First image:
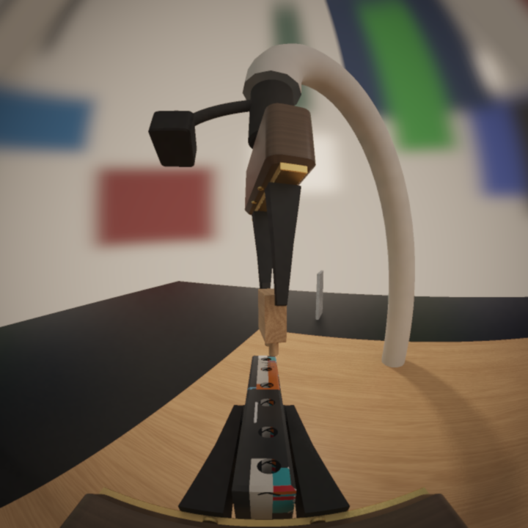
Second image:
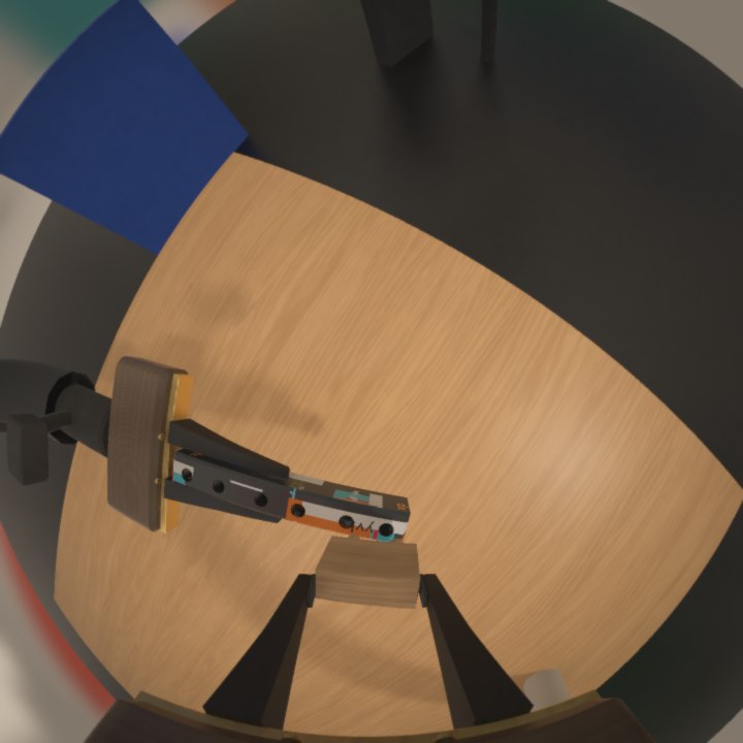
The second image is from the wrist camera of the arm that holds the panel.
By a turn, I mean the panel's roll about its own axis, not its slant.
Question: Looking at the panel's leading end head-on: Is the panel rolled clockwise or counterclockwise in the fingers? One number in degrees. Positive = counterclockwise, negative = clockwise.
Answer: 4

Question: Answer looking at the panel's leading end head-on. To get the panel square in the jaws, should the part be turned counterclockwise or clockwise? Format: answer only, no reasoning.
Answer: Clockwise

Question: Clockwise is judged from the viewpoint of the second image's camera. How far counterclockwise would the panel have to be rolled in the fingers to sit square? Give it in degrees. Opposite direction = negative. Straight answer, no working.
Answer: 4
